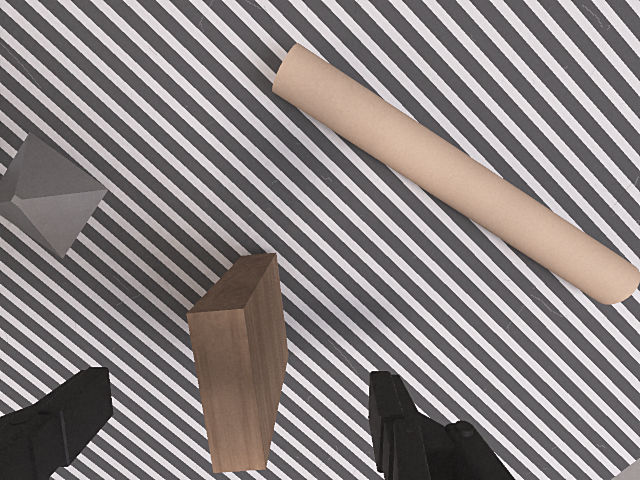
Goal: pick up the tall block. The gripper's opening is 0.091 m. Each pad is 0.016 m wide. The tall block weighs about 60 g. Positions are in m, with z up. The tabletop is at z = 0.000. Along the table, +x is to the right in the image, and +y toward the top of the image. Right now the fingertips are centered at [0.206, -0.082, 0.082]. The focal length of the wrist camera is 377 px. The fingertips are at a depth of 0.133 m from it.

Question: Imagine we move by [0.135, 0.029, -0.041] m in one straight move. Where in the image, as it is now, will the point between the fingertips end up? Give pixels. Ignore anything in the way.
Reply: [565, 281]

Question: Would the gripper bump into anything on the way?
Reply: Yes.

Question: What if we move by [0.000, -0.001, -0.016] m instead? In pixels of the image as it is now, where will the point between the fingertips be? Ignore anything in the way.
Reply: [248, 372]

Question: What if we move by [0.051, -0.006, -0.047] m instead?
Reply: [370, 348]

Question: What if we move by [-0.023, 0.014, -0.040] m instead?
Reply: [207, 312]

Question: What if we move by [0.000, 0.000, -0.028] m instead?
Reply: [254, 355]

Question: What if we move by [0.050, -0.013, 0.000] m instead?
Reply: [379, 426]

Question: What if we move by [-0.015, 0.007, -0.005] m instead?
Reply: [201, 368]

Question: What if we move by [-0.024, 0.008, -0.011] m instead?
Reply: [181, 355]

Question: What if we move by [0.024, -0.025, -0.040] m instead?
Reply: [311, 392]
